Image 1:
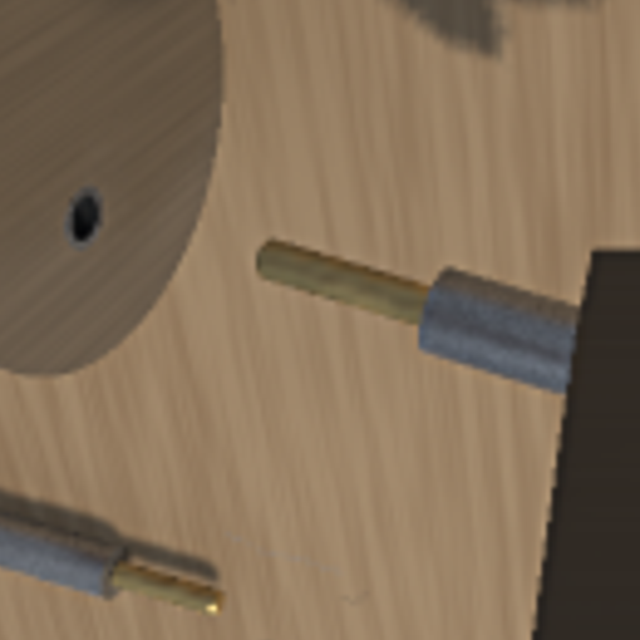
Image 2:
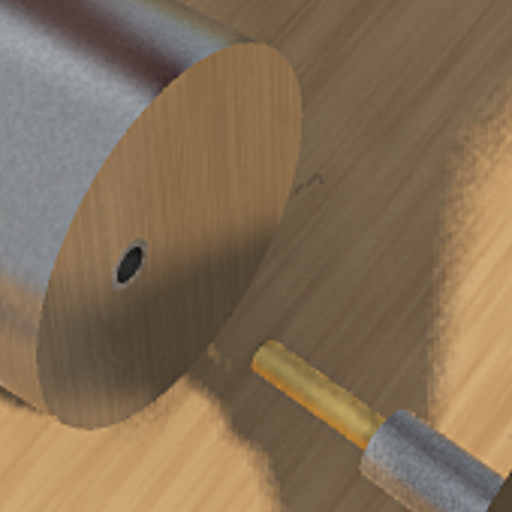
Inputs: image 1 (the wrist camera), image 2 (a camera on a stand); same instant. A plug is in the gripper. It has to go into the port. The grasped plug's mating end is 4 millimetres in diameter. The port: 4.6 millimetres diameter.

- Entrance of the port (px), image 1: [84, 218]
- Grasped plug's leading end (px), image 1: [262, 257]
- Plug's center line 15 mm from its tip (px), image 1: [407, 301]
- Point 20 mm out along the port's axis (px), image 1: [266, 256]
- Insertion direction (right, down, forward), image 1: [-0.93, -0.19, 0.30]
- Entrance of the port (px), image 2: [129, 264]
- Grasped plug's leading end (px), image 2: [260, 352]
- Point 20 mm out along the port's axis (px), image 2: [273, 345]
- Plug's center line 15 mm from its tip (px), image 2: [364, 427]
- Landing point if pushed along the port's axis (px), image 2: [125, 276]
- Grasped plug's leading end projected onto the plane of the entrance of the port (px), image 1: [92, 221]
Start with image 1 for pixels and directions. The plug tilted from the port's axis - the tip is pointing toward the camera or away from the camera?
Toward
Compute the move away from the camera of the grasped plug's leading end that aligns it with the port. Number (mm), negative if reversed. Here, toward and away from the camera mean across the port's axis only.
-1
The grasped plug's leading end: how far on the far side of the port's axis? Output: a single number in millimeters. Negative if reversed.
1
